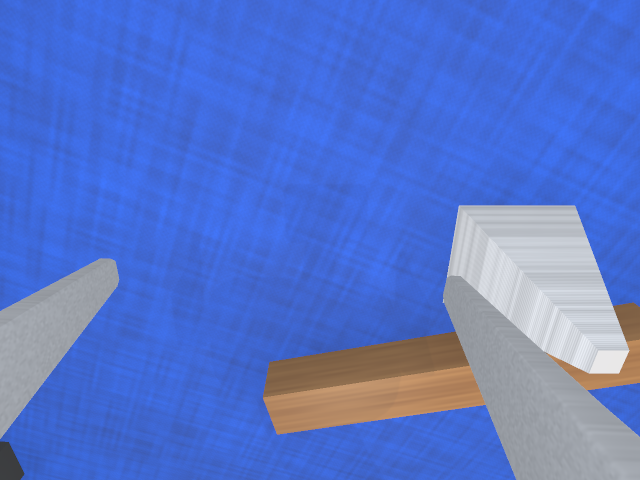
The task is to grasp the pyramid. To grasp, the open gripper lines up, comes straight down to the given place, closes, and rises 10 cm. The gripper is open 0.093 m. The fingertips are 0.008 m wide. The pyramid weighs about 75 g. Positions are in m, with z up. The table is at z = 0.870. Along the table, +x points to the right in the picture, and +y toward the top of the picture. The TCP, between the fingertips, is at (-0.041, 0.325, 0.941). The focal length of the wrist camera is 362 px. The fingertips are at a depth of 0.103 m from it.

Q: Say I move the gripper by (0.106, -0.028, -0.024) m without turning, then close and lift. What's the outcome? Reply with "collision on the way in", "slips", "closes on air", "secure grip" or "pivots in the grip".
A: secure grip

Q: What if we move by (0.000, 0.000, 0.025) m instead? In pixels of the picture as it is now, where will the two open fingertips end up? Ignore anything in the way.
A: (59, 326) and (478, 345)

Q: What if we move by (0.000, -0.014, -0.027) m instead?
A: (164, 266) and (416, 278)

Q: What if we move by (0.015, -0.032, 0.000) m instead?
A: (187, 357) and (477, 371)
